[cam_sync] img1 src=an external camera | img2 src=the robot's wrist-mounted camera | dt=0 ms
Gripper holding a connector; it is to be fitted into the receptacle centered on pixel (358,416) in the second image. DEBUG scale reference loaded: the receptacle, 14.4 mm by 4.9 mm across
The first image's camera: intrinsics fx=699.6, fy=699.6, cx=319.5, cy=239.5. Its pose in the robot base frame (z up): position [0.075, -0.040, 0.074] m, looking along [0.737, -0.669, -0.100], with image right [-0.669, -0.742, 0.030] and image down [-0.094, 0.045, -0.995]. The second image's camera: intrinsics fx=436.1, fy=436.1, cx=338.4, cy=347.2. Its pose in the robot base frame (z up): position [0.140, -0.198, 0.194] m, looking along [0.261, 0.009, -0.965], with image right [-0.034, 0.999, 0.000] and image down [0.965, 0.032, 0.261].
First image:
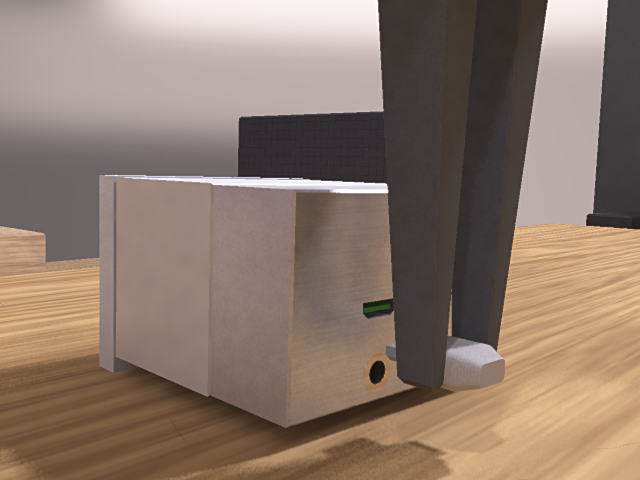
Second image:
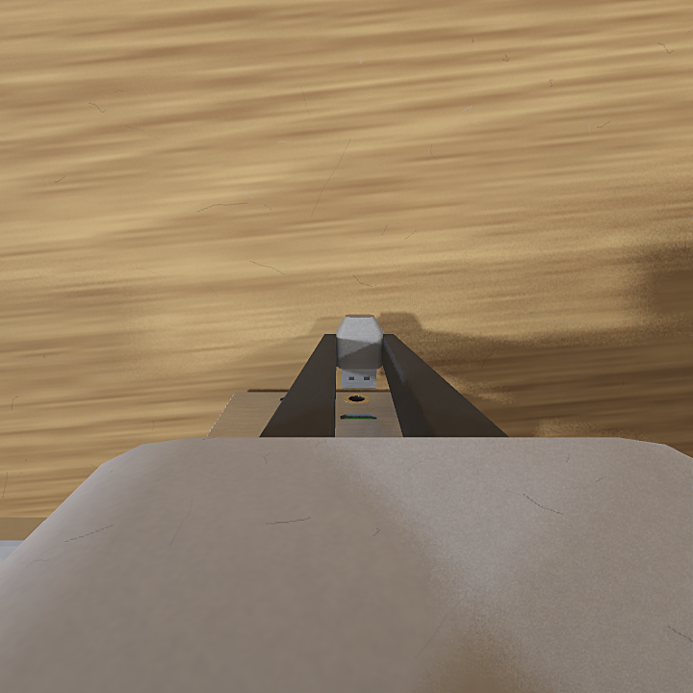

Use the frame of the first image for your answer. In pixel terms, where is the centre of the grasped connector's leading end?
(401, 349)
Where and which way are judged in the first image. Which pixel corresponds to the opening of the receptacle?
(379, 308)
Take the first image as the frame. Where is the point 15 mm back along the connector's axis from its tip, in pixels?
(445, 360)
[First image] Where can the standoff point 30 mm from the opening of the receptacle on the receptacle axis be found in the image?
(466, 327)
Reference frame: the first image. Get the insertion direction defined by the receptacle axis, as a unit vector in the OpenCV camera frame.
[-0.69, -0.09, 0.71]
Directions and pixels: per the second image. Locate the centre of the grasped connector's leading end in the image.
(358, 386)
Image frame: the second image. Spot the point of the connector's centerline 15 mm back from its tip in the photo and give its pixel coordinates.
(359, 351)
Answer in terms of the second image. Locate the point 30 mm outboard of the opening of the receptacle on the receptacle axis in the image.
(359, 343)
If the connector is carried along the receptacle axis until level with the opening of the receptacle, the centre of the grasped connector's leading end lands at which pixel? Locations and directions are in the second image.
(358, 406)
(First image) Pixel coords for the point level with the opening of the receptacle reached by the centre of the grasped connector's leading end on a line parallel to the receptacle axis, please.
(377, 342)
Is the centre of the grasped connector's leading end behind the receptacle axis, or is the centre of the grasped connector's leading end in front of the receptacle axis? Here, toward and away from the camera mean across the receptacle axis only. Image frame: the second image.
behind
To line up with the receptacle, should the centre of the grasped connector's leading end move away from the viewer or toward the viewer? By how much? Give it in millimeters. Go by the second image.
10.1 mm toward
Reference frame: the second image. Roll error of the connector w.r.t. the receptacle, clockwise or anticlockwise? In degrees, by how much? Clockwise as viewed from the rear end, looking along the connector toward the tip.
0°
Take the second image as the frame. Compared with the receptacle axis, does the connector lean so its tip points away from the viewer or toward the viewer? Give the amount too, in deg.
0°
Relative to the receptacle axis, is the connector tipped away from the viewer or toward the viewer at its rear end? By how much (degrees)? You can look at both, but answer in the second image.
0°
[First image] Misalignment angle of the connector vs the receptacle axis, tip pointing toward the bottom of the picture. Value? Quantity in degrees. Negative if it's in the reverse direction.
0
